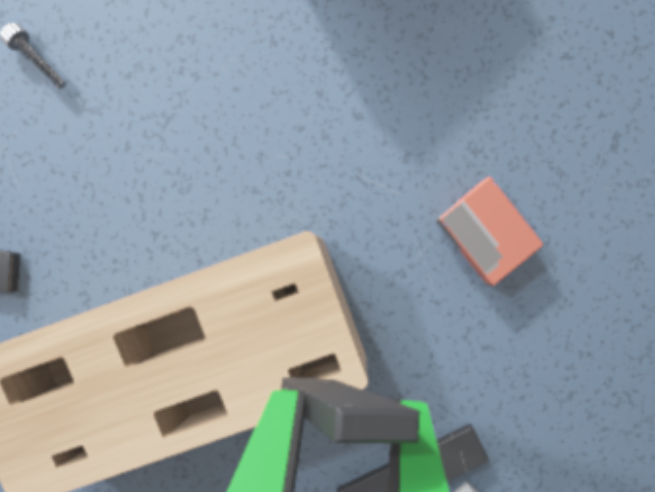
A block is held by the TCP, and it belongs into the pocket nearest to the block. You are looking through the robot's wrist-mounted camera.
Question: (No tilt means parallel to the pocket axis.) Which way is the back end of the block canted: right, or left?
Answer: It's canted right.

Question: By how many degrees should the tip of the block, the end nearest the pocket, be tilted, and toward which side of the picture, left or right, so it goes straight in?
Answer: 17° to the right

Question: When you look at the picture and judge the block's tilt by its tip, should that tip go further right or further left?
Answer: The tip should go further right.

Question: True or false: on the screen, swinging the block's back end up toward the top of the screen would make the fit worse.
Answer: True

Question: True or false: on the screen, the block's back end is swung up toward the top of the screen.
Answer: True

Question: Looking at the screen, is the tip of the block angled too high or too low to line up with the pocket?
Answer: Too low

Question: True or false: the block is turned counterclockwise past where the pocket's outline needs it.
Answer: False

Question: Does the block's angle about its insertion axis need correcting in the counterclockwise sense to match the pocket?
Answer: Yes.

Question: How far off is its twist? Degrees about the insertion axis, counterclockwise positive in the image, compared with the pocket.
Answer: -25
